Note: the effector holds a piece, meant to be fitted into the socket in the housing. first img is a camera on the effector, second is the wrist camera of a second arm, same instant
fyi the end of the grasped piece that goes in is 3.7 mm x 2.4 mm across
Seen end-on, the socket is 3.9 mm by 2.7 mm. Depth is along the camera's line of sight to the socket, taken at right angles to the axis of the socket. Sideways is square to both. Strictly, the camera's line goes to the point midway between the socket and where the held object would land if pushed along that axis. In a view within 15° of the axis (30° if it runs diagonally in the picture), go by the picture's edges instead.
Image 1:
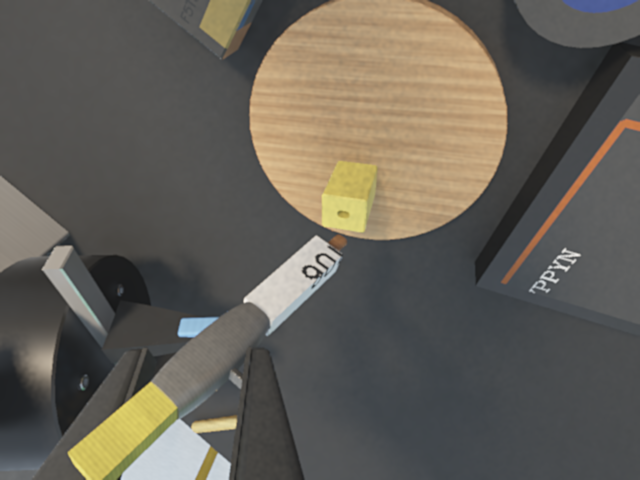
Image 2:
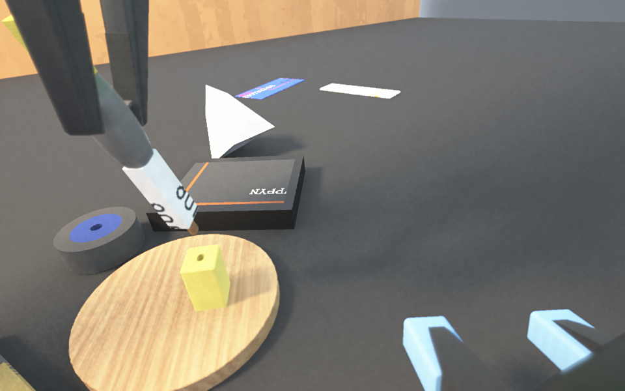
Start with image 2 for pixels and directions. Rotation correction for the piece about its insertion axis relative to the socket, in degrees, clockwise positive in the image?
-17

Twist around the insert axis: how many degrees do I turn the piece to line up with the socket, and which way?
17°, counterclockwise

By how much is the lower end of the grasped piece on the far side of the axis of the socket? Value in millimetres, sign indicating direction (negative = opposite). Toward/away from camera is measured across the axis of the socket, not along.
+2

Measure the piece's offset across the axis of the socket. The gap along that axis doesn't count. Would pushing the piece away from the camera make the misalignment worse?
Yes

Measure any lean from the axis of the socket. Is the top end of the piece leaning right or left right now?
Left

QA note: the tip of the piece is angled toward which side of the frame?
Right

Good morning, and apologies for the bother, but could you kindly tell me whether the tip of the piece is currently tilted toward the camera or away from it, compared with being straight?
Away

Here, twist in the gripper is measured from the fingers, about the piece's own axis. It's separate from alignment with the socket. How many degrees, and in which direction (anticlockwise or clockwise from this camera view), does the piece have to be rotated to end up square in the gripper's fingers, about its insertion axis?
21°, anticlockwise

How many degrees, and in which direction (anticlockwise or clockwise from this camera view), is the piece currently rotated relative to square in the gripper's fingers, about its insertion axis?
21°, clockwise
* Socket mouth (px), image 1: [343, 214]
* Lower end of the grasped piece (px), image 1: [341, 239]
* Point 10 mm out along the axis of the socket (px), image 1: [335, 236]
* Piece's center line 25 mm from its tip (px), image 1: [284, 291]
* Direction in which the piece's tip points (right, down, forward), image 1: [0.56, -0.46, 0.69]
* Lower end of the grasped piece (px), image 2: [194, 230]
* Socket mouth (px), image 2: [200, 257]
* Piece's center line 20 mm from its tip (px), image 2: [166, 193]
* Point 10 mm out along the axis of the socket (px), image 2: [193, 235]
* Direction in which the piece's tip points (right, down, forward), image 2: [0.15, 0.63, 0.76]
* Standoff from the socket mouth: 10 mm
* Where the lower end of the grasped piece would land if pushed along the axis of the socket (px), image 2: [202, 253]
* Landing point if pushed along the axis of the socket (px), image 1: [349, 216]
